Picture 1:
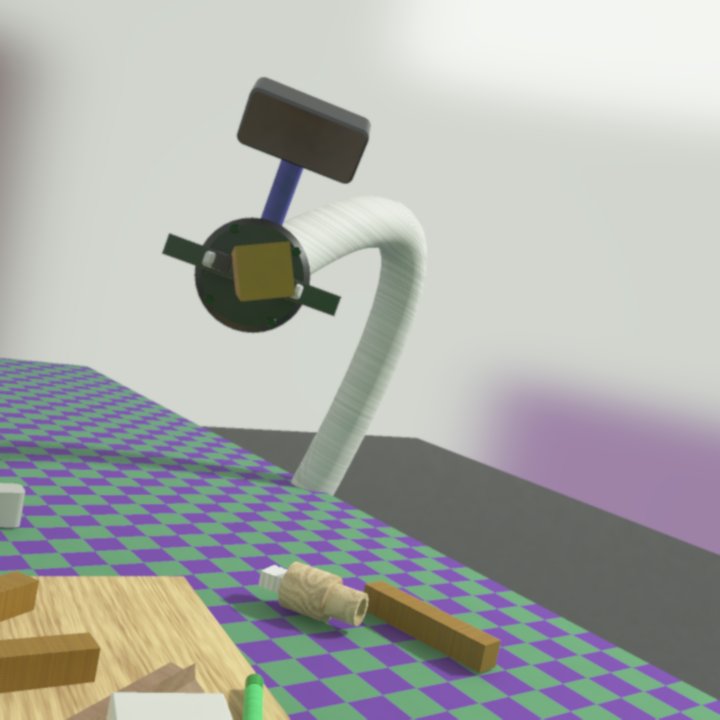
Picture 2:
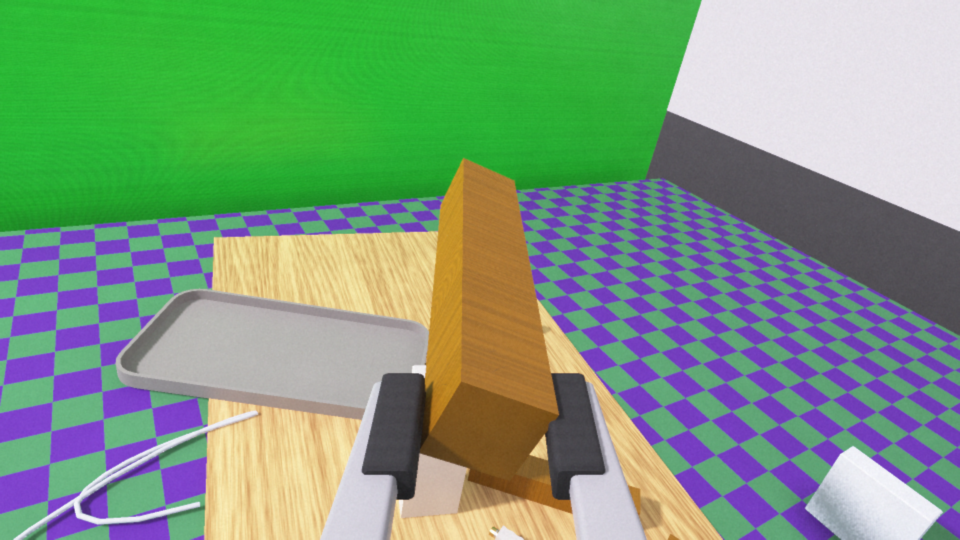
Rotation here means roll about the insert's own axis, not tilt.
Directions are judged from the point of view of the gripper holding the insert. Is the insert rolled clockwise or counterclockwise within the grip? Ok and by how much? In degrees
Clockwise, 26°
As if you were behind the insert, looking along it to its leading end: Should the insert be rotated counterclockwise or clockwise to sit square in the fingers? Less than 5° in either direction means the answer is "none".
Counterclockwise
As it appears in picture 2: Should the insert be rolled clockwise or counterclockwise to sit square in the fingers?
Counterclockwise
